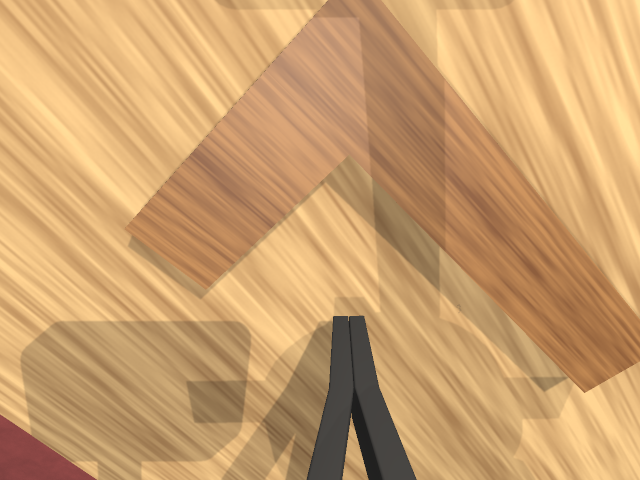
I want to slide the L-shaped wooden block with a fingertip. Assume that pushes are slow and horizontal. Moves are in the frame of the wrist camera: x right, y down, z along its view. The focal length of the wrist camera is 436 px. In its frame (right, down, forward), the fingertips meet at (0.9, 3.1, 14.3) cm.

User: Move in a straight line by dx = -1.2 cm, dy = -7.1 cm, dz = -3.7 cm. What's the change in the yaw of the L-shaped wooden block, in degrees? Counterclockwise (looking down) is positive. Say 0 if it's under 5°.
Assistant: -18

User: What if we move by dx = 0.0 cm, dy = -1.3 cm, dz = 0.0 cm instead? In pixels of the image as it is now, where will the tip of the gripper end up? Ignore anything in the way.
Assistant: (347, 293)
